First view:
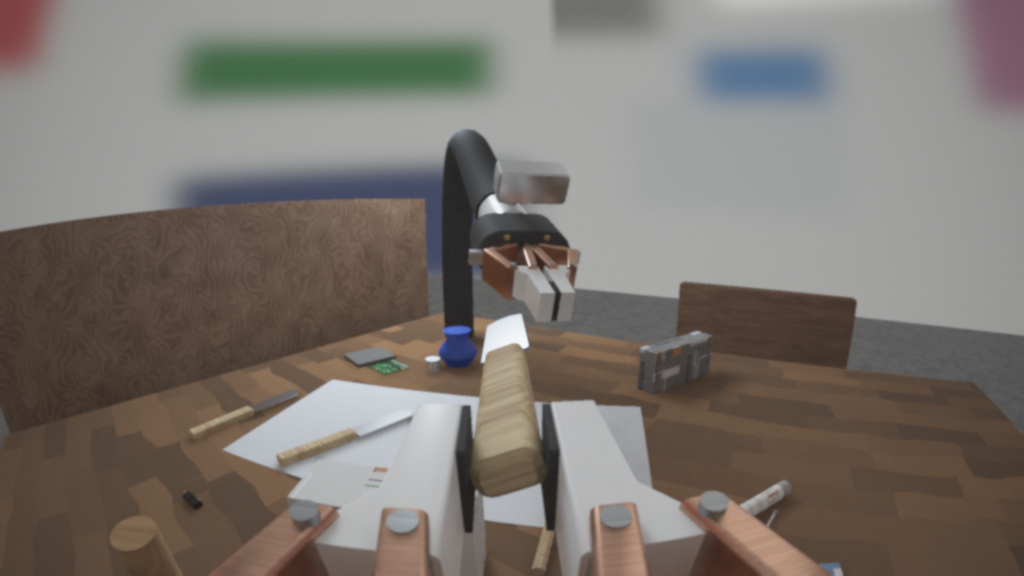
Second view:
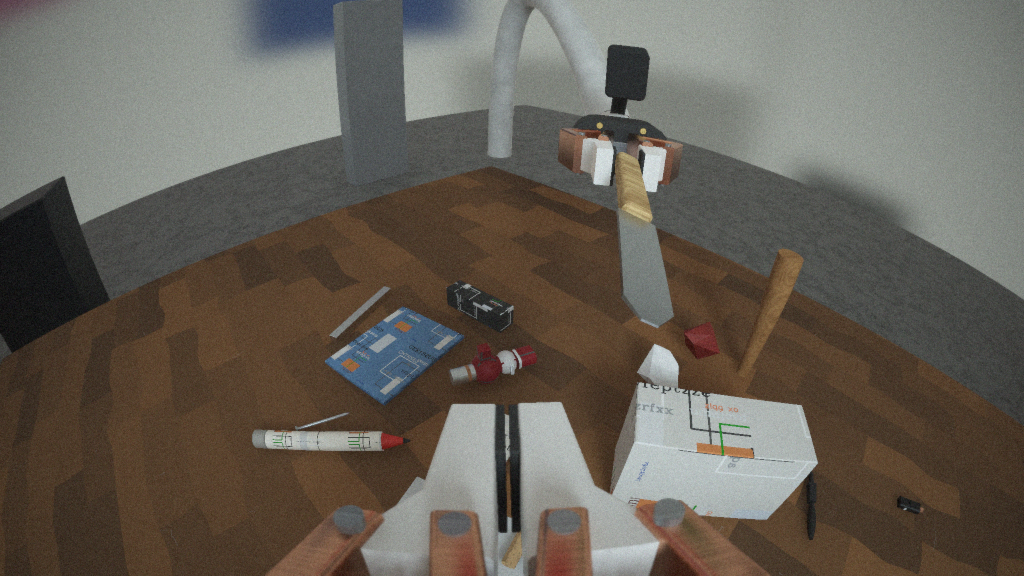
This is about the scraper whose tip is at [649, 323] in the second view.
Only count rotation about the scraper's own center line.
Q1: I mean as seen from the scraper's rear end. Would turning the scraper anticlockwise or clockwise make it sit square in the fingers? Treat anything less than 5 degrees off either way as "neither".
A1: clockwise
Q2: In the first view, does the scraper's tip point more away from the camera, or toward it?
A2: away
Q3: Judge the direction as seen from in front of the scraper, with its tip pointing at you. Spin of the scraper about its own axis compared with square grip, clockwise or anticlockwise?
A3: clockwise
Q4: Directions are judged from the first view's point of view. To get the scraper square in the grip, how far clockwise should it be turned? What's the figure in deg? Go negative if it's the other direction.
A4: 19.2
